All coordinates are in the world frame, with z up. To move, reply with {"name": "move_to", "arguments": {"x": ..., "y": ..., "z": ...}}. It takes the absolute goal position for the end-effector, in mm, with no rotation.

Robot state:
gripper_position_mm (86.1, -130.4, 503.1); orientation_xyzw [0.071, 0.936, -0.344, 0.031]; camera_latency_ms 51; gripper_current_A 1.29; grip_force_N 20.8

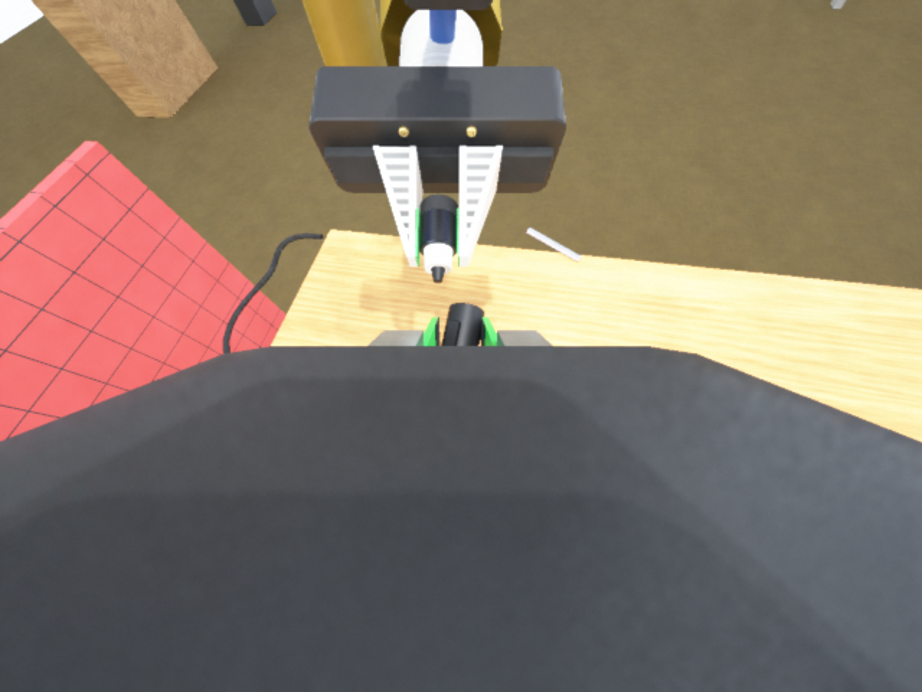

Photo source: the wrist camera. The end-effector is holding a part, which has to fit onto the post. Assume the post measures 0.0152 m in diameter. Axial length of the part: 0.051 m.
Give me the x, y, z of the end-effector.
(86.1, -130.4, 503.1)

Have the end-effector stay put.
{"name": "move_to", "arguments": {"x": 86.1, "y": -130.4, "z": 503.1}}
